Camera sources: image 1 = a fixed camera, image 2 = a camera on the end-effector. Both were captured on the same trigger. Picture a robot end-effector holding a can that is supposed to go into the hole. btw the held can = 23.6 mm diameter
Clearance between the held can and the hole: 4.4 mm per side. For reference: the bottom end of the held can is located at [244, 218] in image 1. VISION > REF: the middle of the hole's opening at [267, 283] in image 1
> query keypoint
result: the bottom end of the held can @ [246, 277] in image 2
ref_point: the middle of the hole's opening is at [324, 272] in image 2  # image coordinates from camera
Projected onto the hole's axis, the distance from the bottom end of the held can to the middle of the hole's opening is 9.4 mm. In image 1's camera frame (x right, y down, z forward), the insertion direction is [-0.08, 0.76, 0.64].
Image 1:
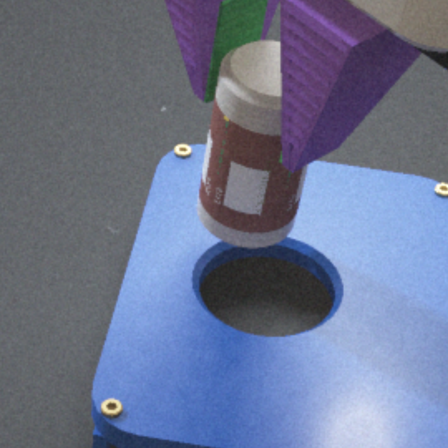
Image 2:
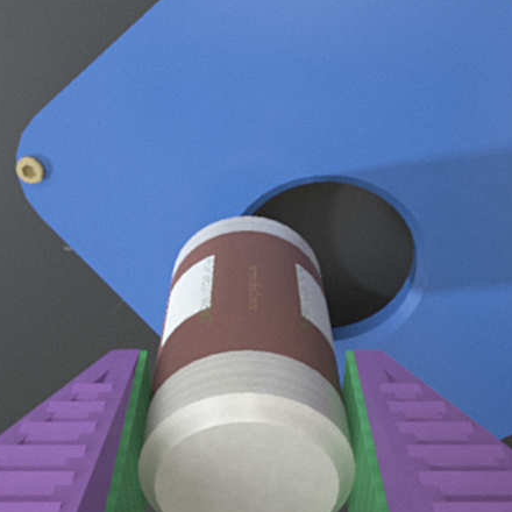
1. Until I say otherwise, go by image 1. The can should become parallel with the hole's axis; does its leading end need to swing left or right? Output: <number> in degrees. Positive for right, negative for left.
4
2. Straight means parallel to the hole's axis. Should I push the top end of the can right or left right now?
Left
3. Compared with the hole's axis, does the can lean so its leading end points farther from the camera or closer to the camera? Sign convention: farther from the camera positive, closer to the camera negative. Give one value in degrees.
3
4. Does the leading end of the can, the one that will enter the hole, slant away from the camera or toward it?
away
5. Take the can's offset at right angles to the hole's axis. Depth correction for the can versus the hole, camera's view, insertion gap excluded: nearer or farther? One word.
nearer
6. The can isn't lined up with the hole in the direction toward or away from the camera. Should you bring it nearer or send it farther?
Nearer
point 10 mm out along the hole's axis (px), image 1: [271, 251]
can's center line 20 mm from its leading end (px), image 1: [257, 155]
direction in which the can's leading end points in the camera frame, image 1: [-0.14, 0.72, 0.68]
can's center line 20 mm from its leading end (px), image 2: [246, 350]
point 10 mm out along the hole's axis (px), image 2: [324, 302]
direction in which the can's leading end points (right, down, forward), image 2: [0.00, -0.56, 0.83]
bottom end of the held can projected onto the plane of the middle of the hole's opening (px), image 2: [251, 250]
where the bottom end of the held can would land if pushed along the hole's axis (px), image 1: [241, 248]
